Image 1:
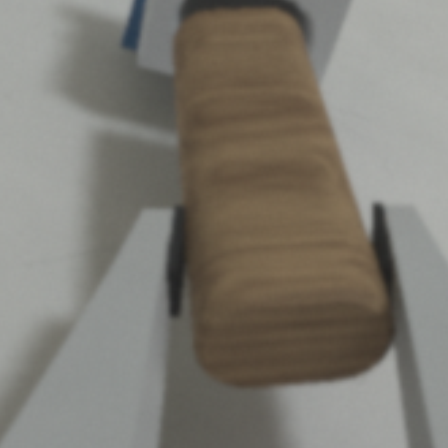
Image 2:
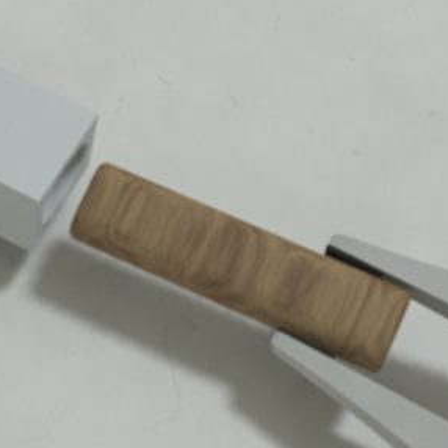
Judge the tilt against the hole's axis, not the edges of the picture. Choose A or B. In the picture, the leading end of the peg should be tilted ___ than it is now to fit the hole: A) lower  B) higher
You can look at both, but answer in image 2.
B
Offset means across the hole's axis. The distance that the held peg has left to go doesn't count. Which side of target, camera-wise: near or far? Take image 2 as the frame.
Near.
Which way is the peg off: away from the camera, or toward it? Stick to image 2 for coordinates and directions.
toward
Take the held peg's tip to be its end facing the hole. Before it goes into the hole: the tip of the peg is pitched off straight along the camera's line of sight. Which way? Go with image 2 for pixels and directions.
Toward the lens
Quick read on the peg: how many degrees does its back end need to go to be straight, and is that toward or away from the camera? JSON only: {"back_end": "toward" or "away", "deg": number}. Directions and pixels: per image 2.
{"back_end": "toward", "deg": 2}
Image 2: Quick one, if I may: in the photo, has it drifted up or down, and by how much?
Down, 1.4 mm
